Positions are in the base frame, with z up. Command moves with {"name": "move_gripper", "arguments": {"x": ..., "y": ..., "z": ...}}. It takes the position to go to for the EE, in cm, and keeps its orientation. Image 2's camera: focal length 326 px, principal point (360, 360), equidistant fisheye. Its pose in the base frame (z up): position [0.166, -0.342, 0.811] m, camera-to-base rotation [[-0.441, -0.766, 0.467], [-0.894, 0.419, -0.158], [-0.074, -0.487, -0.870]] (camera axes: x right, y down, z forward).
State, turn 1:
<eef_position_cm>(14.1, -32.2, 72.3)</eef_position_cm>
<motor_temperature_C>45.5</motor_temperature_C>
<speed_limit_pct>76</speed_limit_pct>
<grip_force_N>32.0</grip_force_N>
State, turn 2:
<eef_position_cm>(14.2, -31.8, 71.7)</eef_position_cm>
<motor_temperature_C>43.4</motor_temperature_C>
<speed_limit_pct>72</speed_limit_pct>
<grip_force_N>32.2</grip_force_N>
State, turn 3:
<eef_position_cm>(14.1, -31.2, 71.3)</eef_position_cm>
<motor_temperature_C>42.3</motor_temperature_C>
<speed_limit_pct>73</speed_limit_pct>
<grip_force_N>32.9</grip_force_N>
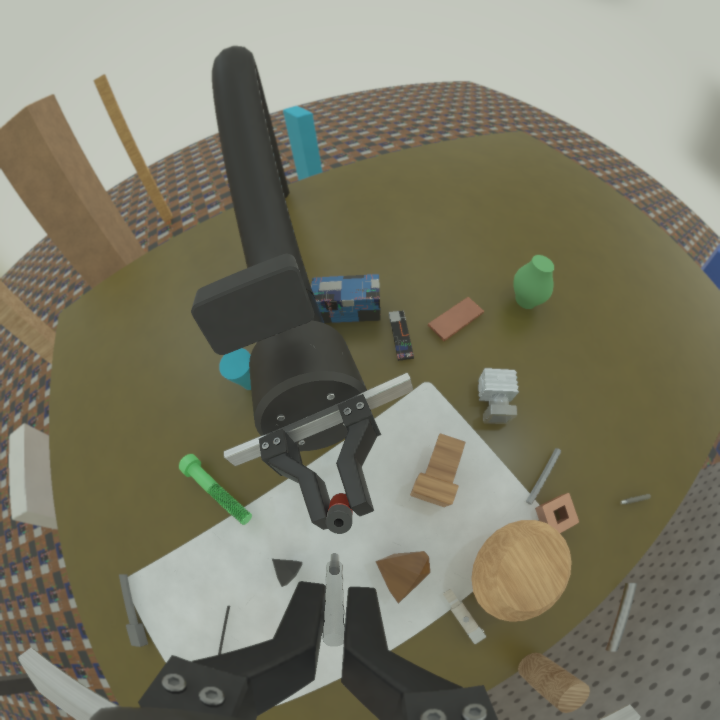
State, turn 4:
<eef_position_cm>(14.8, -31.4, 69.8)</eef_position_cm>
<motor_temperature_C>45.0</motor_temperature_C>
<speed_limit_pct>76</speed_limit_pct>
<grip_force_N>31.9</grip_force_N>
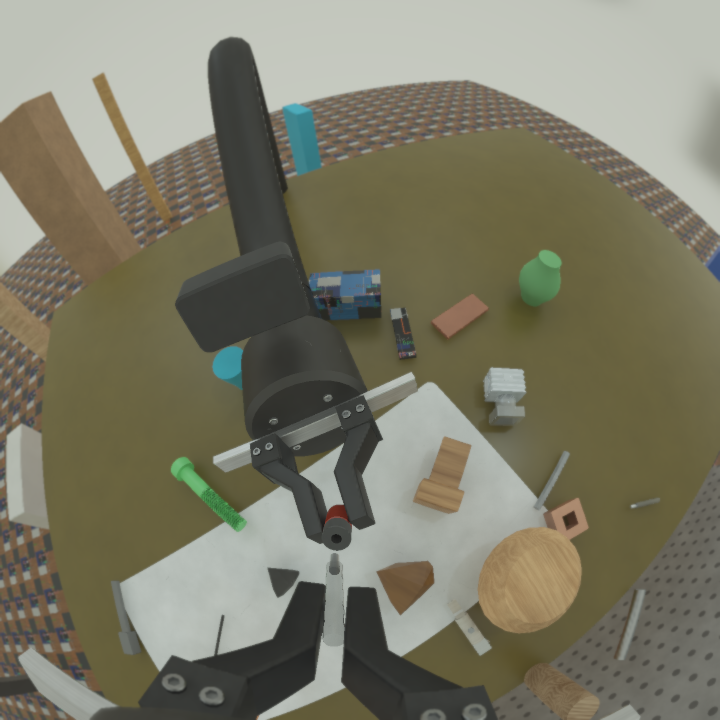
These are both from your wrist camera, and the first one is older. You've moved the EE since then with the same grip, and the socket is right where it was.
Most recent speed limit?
76%
